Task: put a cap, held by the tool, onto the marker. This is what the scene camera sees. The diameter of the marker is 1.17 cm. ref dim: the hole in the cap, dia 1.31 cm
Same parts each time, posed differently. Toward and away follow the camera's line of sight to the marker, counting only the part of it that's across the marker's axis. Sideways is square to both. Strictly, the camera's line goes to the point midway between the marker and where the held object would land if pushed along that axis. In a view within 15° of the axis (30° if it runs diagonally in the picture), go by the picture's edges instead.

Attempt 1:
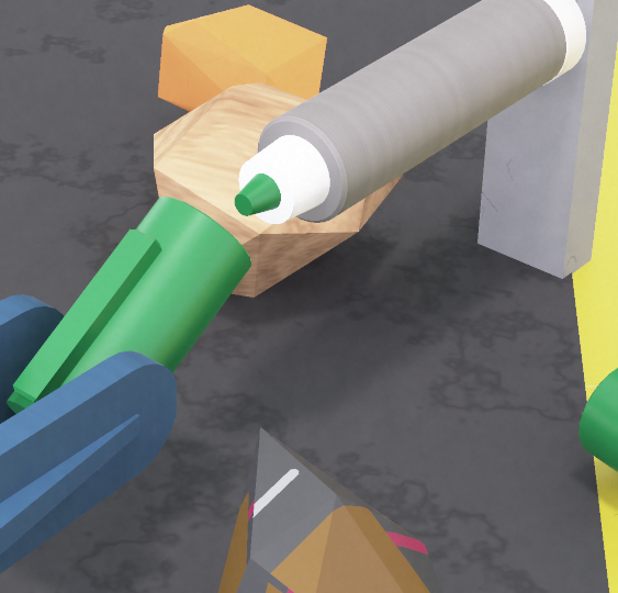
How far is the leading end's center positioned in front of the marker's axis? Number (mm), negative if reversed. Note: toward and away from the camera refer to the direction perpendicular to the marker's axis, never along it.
-2.2

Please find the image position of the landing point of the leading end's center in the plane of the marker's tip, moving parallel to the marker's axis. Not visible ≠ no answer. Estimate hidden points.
(236, 213)

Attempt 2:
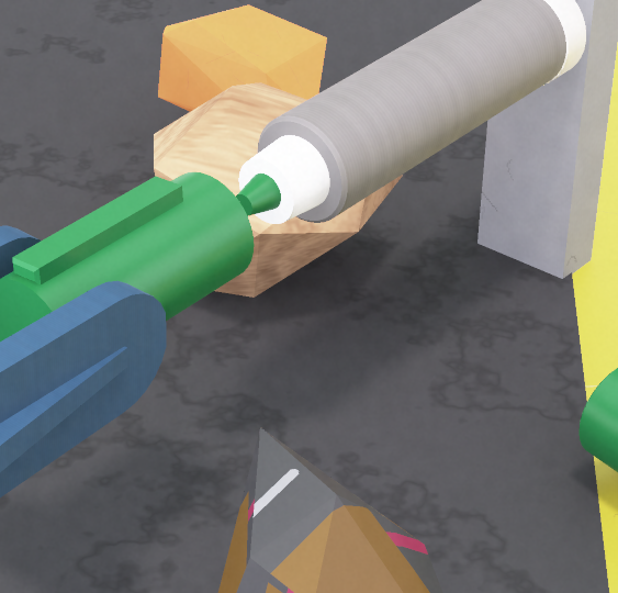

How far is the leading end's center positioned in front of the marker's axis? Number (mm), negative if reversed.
0.0

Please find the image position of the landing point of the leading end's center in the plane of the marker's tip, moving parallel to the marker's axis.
(243, 205)

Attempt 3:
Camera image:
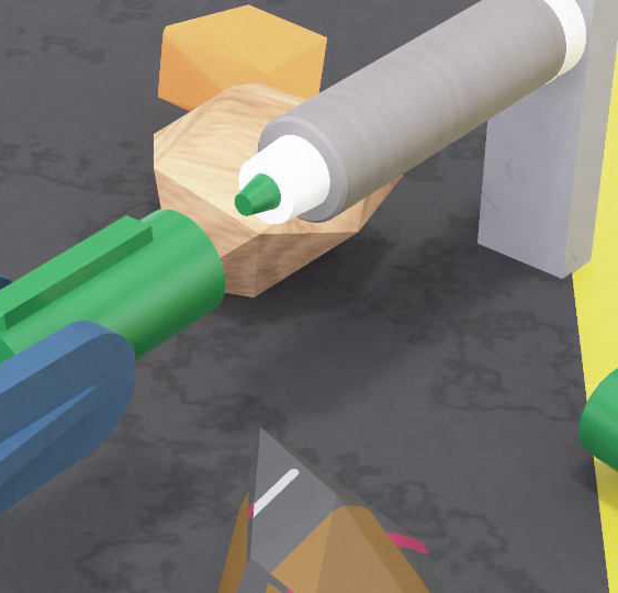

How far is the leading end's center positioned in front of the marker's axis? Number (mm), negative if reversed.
-5.0

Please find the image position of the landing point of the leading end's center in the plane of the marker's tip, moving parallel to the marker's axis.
(232, 230)

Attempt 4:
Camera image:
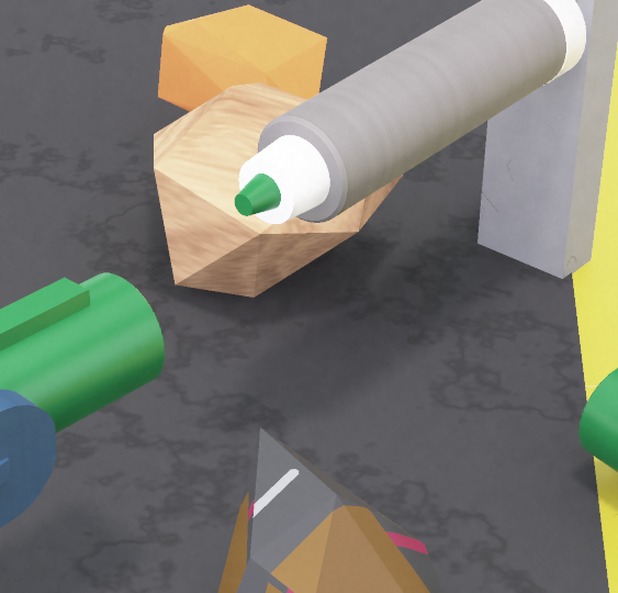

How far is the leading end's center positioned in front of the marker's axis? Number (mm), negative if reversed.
-3.7

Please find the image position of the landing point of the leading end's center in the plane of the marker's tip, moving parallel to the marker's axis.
(250, 249)

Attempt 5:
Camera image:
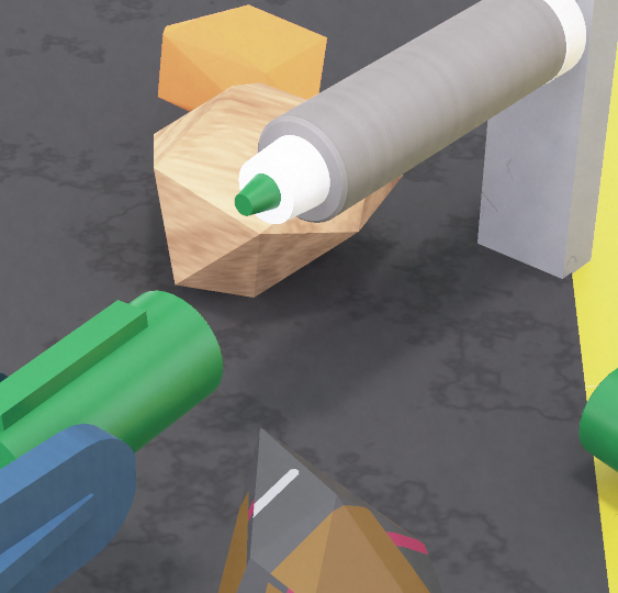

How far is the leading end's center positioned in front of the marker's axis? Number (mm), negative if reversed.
2.4

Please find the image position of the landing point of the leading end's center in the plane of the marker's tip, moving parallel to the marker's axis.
(294, 267)

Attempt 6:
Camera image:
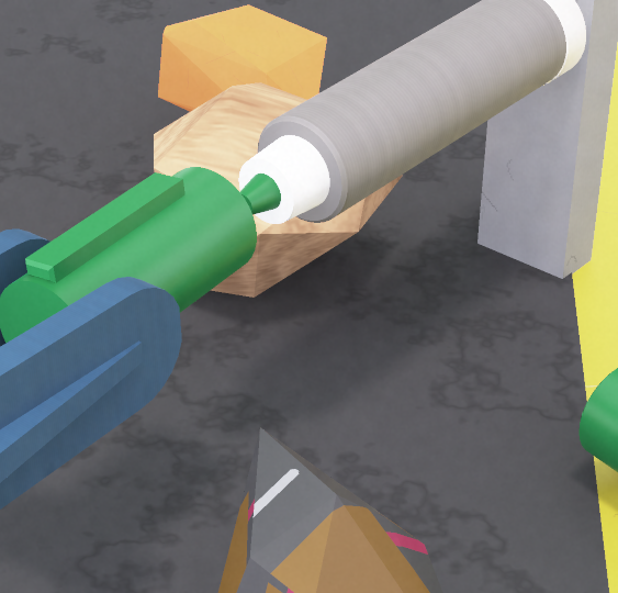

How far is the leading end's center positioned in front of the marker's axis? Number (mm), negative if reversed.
-1.8

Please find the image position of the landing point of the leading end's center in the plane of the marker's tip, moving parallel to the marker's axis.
(233, 204)
